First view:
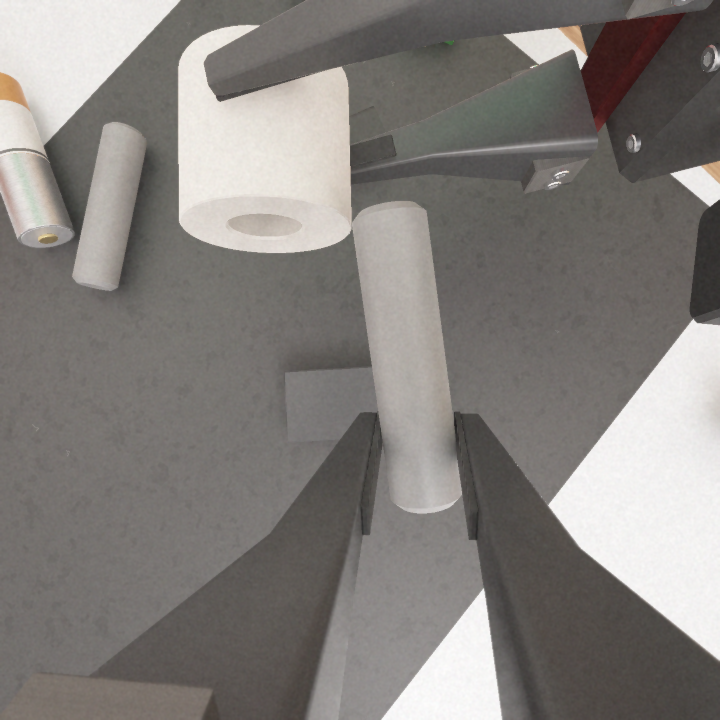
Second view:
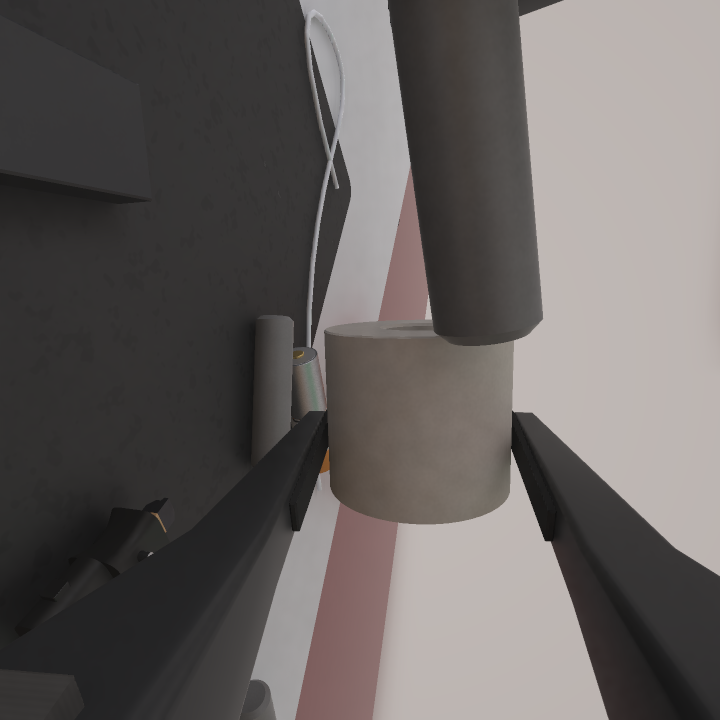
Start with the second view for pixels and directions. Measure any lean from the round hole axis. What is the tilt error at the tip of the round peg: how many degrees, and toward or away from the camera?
6° away from the camera
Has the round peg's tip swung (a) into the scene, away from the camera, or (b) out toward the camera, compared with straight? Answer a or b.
a
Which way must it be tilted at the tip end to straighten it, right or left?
left
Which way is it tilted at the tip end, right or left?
right
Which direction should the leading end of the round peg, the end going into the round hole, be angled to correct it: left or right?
left
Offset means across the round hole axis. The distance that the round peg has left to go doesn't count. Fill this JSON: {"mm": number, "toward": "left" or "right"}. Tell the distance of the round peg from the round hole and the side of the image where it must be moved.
{"mm": 12.6, "toward": "left"}
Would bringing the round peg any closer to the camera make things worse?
Yes
